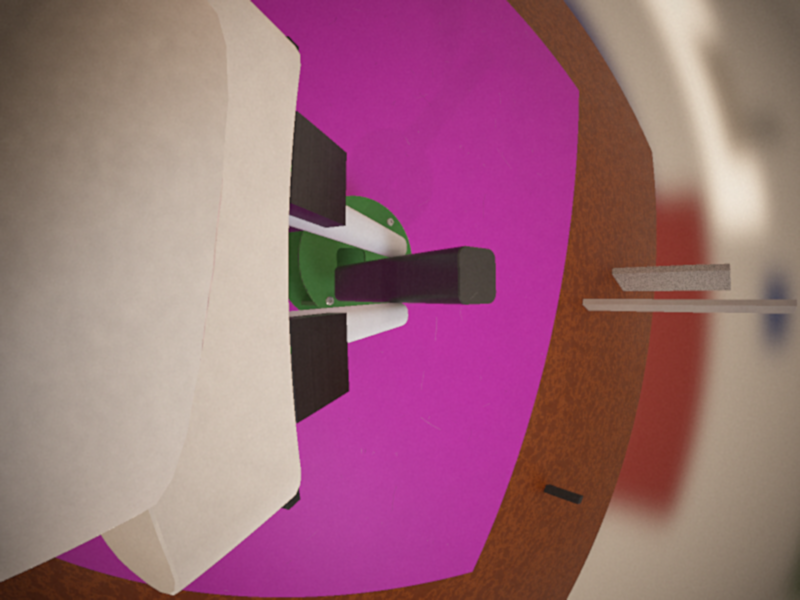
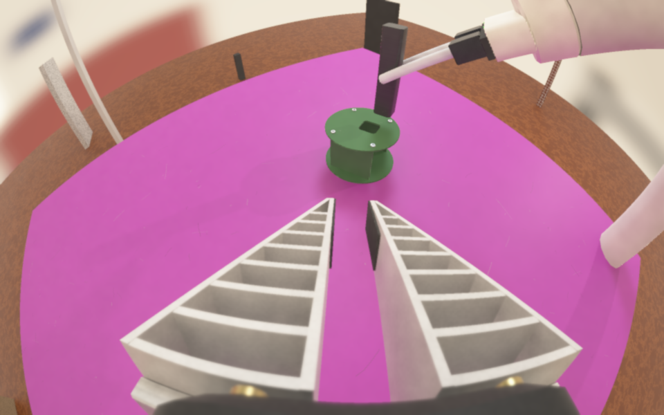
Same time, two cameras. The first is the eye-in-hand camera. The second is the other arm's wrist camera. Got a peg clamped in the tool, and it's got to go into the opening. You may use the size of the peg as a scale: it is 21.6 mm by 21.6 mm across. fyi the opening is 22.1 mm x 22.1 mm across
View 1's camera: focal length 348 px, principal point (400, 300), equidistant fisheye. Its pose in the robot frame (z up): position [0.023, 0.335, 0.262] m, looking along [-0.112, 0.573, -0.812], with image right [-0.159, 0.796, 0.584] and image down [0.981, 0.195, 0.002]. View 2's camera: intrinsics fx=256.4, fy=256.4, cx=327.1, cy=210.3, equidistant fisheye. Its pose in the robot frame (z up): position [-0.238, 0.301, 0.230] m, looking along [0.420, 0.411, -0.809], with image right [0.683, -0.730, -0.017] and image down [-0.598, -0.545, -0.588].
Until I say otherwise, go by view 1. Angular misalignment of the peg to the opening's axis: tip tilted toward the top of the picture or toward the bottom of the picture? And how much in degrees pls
0°

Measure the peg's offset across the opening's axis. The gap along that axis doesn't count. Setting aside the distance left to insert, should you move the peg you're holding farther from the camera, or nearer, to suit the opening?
Farther

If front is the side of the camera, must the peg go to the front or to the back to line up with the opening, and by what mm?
To the back, 13 mm.
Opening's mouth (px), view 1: (351, 263)
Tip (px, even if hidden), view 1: (349, 283)
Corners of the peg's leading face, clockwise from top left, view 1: (334, 266), (364, 267), (364, 299), (335, 300)
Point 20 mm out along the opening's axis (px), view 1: (366, 261)
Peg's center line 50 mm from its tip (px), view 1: (396, 280)
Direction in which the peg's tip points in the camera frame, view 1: [-0.58, -0.01, 0.81]
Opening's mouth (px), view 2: (369, 126)
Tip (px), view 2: (384, 111)
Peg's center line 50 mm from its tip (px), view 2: (389, 73)
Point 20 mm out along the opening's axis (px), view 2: (371, 112)
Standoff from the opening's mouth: 18 mm
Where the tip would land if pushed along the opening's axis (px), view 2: (382, 124)
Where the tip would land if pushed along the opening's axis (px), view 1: (337, 284)

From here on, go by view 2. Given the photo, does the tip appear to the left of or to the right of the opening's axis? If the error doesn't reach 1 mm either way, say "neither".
Right
